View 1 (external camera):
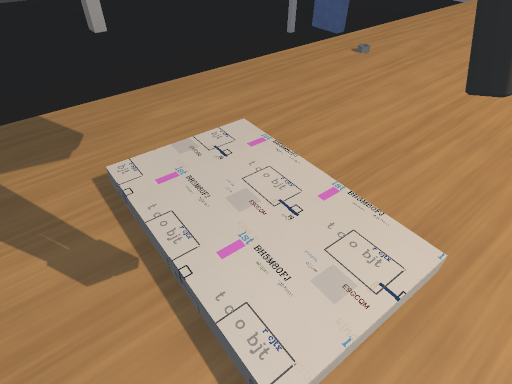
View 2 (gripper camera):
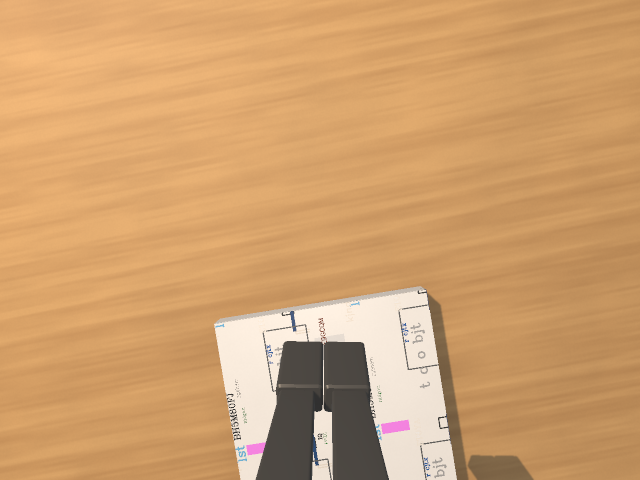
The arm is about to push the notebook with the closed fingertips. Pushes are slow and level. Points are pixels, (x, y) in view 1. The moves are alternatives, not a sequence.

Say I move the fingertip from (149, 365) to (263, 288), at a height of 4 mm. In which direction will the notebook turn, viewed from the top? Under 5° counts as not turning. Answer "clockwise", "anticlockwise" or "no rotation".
anticlockwise

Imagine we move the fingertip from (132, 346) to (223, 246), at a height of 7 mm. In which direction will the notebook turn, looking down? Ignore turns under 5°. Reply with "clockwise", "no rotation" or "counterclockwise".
no rotation

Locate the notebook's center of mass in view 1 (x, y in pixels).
(253, 214)
